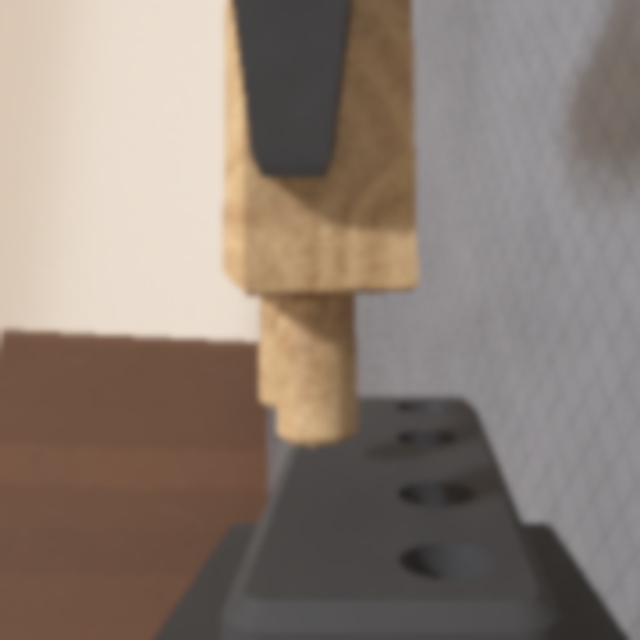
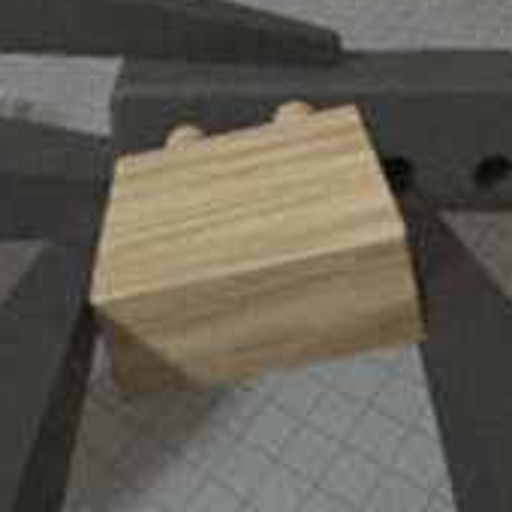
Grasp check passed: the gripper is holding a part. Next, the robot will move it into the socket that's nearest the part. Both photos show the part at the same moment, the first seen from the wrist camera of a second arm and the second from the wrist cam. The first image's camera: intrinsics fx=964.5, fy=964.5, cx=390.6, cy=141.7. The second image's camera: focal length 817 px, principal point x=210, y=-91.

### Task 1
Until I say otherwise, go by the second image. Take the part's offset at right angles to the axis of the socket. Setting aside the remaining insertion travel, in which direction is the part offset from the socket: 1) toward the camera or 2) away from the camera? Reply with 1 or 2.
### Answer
1
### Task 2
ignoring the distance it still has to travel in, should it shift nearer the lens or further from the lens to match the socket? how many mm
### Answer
further from the lens, 13.0 mm
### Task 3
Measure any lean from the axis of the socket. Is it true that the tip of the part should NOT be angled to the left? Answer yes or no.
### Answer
yes
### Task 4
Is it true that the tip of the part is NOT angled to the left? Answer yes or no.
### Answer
no
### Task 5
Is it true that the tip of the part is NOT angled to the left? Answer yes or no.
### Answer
no
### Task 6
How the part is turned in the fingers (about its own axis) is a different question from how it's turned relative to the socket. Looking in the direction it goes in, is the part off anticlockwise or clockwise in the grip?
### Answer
anticlockwise
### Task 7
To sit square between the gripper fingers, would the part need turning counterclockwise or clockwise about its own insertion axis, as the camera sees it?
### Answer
Clockwise
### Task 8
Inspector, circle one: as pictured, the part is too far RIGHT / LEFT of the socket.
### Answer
Right
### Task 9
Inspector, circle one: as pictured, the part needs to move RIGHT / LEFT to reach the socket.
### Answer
Left
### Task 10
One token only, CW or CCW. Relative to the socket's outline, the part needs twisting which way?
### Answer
CW
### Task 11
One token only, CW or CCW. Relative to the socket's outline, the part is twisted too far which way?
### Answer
CCW
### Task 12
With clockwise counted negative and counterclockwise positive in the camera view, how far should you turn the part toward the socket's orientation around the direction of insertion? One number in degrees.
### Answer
-12.4°
